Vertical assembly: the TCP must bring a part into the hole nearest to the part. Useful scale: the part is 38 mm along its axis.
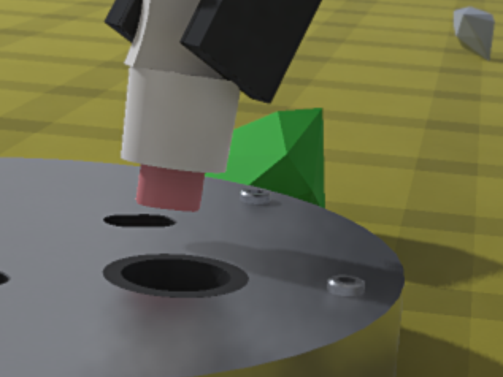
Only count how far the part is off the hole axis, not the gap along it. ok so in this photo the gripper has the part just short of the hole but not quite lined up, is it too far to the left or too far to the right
too far to the right
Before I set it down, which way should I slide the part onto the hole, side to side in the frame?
Left
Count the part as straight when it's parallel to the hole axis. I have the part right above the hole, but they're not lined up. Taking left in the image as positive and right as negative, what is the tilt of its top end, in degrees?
-5°
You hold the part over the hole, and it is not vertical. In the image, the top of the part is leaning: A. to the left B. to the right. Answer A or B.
B
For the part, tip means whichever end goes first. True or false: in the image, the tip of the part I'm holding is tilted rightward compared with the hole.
False
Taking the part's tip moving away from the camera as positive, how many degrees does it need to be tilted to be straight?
7°
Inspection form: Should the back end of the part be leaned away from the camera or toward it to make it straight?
The back end should be leaned 7° toward the camera.
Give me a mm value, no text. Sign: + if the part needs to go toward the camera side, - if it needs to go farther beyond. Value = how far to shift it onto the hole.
-8.7
